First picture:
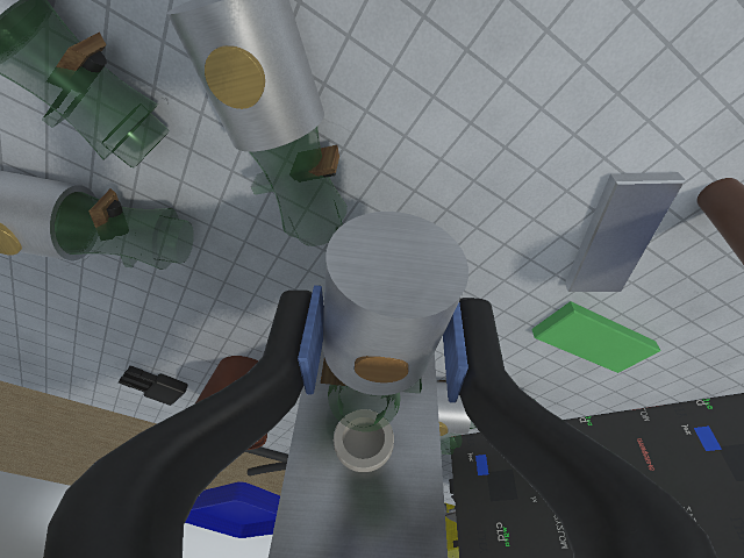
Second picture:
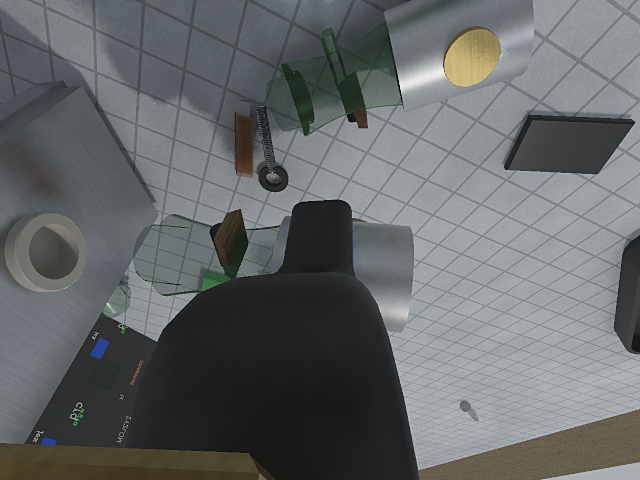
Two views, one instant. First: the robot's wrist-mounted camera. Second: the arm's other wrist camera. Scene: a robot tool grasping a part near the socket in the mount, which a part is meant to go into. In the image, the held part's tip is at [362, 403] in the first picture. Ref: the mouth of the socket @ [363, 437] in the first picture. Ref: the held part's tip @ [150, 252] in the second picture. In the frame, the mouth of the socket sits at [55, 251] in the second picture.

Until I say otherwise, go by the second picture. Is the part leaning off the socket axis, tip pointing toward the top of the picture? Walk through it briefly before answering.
Tip at [150, 252]
50 mm back along its center line: [332, 271]
If it were straight, that would be at [332, 244]
The difference has a component of 27.0 px toward the bottom of the picture
At about 3.9 px/mm, that's 27.0 / 3.9 = 6.9 mm
Its back end leans asin(6.9 / 50) = 8° that way, so its tip points toward the top of the picture
=> yes
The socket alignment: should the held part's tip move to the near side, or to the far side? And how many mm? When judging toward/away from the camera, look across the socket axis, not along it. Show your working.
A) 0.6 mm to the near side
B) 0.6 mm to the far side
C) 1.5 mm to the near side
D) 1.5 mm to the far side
The second picture: tip at [150, 252], socket at [55, 251]
The first picture: tip at [362, 403], socket at [363, 437]
Let g be the gap along the axis, d the offset away from the second picture's camera, and s the offset downward in the second picture
s ≈ 1.5 mm
In the second picture it looks 20.6 mm out along the axis: 0.7 g + 0.71 d - 0.01 s = 20.6
In the first picture it looks -0.2 mm across the axis (right is positive): 0.77 d + 0.64 s = -0.2
Solving: g = 31.0 mm, d = -1.5 mm
=> D
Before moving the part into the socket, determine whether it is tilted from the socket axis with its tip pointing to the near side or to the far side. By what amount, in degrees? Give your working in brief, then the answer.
If it were straight, the part would be seen about 56° from end-on
It's seen about 58° from end-on
Its back end leans 58 - 56 = 2° to the far side, so its tip points to the near side
=> near side, 2°
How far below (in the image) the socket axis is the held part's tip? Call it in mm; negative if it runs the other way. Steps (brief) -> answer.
Tip at [150, 252], socket at [55, 251]
Gap along the axis ≈ 30.9 mm
Pushed straight in, it lands at [51, 257]
Its miss has a component of 5.4 px toward the bottom of the picture
Scale that way ≈ 3.46 px/mm
Offset = 5.4 / 3.46 = 1.6 mm
=> 1.6
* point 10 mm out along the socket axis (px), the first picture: [363, 425]
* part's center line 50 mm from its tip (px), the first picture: [384, 314]
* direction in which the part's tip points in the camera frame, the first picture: [-0.11, 0.62, 0.77]
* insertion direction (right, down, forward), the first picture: [0.00, 0.69, 0.72]
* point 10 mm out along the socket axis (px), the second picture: [86, 250]
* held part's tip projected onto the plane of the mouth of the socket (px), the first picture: [363, 442]
